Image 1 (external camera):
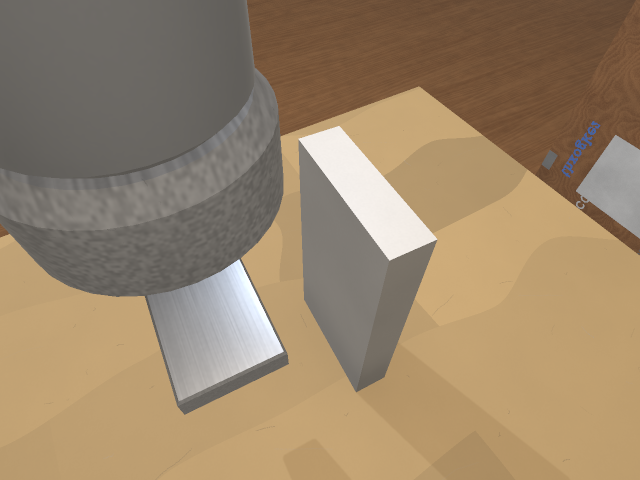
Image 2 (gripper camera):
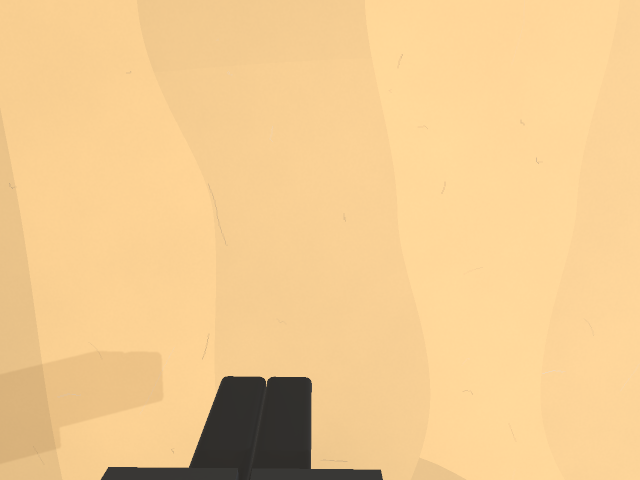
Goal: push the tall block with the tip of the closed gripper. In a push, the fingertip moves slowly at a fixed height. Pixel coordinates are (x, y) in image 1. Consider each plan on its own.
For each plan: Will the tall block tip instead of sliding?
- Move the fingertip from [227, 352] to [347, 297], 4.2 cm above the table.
Yes.
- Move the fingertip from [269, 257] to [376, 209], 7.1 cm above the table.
Yes.
